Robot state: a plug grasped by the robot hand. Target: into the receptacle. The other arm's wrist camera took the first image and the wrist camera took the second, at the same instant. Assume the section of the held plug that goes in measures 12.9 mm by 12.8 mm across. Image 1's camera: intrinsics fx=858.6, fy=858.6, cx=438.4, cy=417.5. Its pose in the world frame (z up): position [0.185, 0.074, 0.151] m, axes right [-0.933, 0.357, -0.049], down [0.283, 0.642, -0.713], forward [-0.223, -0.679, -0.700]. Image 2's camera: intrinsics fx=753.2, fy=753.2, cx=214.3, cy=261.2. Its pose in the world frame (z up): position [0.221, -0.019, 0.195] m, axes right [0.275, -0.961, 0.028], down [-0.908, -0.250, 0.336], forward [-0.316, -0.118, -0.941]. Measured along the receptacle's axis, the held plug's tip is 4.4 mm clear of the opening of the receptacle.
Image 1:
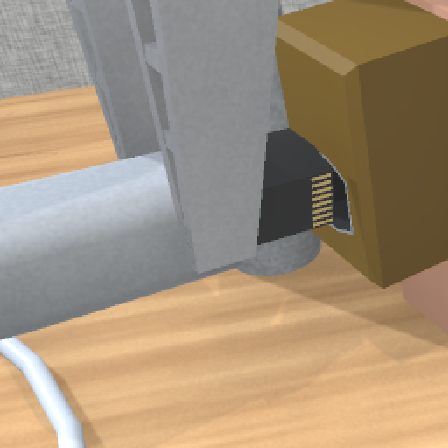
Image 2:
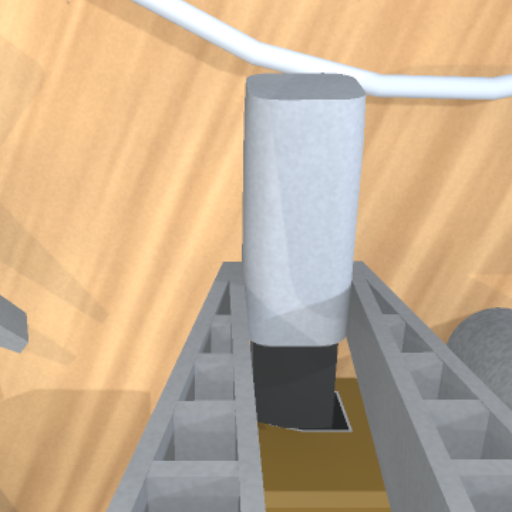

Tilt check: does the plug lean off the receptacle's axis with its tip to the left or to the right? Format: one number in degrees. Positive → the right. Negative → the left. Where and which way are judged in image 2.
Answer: 0.5

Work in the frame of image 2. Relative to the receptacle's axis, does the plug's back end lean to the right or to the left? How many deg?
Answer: left, 0.5°

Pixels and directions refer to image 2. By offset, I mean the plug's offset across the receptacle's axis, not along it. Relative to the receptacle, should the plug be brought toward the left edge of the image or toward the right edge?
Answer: It should be brought toward the right edge.

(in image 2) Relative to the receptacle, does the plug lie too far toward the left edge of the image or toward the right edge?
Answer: It lies too far toward the left edge.

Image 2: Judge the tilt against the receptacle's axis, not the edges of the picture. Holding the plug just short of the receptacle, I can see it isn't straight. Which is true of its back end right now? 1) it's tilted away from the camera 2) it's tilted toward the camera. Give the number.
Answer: 2

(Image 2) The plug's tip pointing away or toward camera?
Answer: away

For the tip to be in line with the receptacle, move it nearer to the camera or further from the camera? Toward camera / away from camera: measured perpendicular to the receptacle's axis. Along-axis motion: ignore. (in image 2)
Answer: further

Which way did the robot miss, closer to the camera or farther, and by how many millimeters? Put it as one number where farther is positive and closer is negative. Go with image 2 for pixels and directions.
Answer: -6.2 mm
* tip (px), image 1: (312, 180)
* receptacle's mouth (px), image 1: (328, 192)
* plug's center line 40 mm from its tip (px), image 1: (63, 247)
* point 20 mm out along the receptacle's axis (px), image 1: (222, 233)
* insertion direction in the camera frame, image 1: [0.81, -0.44, 0.39]
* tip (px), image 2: (288, 404)
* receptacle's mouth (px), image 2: (305, 410)
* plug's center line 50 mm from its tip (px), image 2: (302, 117)
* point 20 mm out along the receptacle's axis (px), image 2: (313, 307)
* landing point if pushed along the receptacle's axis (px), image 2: (286, 427)
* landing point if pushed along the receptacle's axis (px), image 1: (336, 171)

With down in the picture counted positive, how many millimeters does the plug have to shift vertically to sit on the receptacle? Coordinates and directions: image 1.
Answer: 2.7 mm

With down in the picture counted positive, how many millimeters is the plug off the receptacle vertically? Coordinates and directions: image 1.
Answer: -2.7 mm
